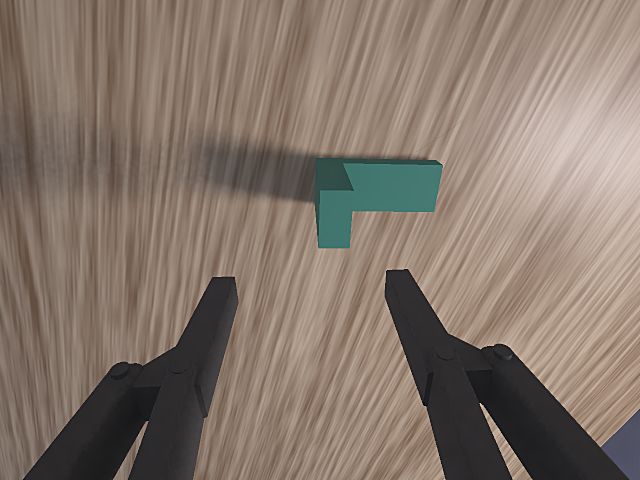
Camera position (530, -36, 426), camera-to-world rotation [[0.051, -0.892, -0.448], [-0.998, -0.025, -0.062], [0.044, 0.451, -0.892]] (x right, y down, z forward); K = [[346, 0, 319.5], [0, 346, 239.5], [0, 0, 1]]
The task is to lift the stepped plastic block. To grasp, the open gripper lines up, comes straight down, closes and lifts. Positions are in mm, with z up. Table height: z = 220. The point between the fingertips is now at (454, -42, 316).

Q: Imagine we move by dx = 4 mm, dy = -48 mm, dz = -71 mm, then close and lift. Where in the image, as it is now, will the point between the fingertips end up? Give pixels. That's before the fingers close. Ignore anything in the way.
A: (392, 211)

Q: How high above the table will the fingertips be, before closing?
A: 25 mm

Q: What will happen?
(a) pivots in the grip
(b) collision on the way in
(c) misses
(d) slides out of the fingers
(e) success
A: b
